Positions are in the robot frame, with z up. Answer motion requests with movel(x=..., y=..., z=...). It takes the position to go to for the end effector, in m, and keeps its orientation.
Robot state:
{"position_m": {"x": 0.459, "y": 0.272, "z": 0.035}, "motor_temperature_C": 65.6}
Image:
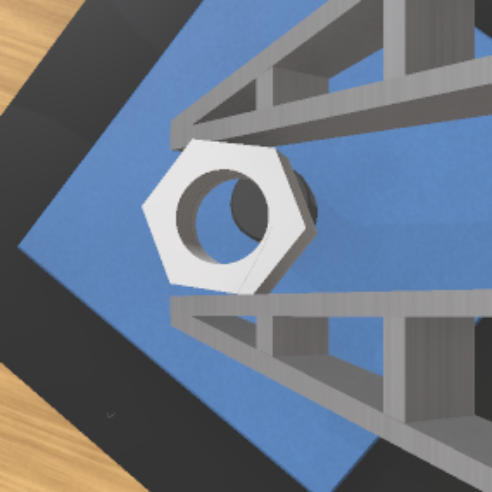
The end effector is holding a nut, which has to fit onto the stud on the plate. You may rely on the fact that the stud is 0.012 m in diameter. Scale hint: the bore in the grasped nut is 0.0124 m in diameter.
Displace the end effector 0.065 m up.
movel(x=0.459, y=0.272, z=0.100)
